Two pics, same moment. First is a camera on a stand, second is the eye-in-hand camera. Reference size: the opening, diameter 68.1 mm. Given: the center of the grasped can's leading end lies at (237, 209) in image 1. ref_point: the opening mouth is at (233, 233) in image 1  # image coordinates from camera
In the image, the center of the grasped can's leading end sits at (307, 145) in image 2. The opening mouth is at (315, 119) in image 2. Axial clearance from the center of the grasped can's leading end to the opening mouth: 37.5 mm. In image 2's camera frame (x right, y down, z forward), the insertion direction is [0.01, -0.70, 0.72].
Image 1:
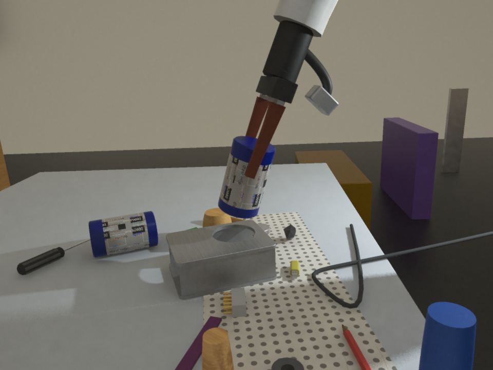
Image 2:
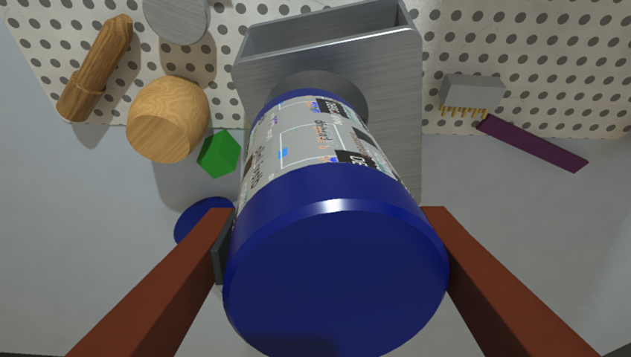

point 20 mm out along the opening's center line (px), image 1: (232, 221)
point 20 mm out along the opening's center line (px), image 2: (315, 138)
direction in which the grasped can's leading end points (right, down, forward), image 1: [-0.24, 0.90, 0.35]
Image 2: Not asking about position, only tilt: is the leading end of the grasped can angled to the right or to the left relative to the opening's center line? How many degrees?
left, 6°
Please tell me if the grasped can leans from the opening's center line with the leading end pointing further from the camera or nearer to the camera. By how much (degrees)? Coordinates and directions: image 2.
further, 16°
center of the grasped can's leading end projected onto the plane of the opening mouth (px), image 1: (238, 231)
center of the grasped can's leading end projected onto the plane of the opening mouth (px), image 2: (309, 107)
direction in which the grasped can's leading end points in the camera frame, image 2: [-0.10, -0.48, 0.87]
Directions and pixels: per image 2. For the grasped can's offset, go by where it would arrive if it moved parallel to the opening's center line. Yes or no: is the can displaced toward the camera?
Yes
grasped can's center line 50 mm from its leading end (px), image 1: (245, 179)
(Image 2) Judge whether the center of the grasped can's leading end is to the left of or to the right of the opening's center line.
left
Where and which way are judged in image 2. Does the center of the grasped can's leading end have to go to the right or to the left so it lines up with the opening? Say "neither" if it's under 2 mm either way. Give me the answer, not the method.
right
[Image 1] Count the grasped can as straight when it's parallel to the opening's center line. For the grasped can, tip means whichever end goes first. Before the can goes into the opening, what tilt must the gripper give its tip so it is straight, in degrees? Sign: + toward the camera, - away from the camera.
+6°
